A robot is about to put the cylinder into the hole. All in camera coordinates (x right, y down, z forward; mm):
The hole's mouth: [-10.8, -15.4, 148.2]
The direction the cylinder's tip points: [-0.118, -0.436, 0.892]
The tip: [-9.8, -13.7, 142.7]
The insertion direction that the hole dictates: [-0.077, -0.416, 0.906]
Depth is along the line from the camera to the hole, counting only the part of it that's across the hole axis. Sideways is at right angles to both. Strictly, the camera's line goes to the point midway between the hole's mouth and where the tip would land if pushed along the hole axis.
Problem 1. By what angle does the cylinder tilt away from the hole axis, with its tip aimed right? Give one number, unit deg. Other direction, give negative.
-2
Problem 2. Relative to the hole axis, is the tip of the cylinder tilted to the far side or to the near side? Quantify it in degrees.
Near side, 1 deg
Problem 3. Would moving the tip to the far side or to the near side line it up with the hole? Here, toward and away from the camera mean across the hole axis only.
Far side
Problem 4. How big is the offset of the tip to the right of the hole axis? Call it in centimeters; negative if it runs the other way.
0.1
